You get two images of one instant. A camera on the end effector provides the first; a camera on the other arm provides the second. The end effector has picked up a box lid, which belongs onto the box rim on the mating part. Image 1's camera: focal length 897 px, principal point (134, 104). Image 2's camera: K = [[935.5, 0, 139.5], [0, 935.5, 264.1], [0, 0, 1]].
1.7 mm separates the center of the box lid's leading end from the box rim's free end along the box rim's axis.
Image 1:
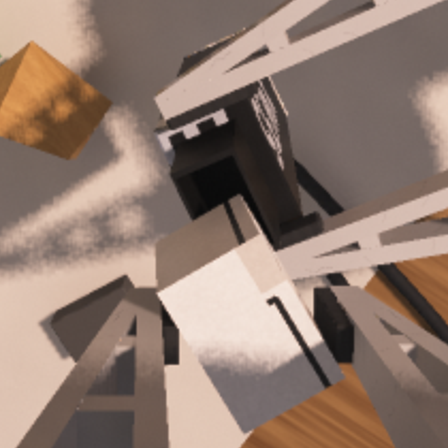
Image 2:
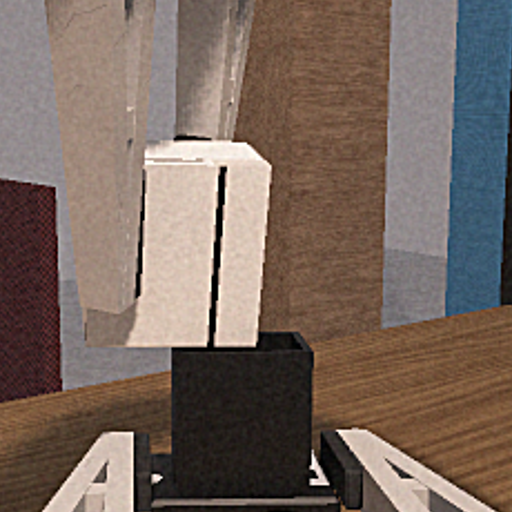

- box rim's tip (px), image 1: (225, 211)
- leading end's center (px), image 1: (233, 278)
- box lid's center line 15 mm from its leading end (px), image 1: (243, 309)
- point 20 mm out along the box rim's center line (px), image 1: (221, 258)
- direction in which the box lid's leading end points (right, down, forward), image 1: [0.01, -0.12, 0.99]
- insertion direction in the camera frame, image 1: [0.12, -0.22, 0.97]
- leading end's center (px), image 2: (164, 325)
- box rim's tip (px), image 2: (239, 342)
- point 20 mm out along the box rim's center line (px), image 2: (240, 201)
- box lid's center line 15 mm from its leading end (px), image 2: (169, 226)
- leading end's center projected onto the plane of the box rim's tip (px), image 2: (164, 337)
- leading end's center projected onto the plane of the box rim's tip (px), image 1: (233, 273)

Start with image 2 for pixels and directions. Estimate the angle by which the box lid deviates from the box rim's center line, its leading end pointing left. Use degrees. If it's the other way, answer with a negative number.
3.3

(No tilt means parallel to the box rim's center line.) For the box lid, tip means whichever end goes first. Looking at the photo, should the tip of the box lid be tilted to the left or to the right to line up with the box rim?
To the right.

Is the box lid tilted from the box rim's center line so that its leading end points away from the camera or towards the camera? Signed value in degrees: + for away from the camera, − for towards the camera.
8.4

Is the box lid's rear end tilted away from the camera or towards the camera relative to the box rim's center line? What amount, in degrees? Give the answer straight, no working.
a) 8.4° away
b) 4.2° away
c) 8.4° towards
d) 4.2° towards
c

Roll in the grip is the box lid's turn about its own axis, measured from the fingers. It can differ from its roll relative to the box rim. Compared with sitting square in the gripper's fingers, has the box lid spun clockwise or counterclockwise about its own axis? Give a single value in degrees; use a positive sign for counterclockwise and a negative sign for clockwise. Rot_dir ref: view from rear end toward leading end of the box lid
30.4

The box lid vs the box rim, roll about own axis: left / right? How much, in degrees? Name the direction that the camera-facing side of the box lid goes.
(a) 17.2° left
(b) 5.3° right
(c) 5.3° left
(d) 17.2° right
b

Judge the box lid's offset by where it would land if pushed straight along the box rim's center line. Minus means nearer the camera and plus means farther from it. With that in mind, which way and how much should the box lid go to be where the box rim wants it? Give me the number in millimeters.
-2.6 mm

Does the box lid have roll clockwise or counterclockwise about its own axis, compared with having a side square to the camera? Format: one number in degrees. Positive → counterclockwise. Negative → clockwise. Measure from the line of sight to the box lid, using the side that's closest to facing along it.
8.3

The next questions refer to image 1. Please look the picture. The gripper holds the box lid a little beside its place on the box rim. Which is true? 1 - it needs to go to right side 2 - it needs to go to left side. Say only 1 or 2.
2

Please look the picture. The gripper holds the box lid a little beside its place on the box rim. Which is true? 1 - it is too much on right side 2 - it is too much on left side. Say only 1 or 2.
1
